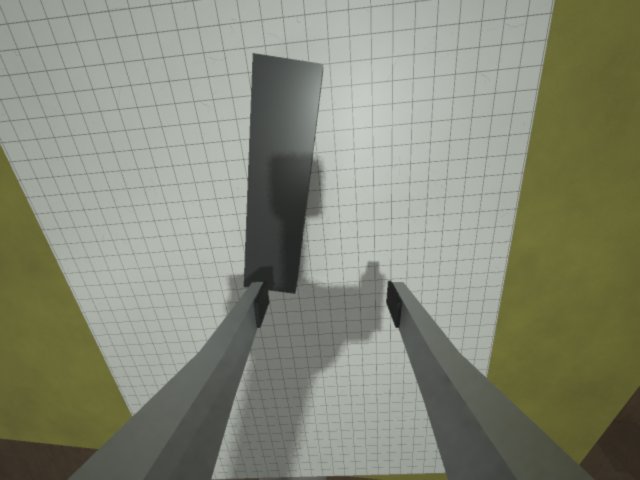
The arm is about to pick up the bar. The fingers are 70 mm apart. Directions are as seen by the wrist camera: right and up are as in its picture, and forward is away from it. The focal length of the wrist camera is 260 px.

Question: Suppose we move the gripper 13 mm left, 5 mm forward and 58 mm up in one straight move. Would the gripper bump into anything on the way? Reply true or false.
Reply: false
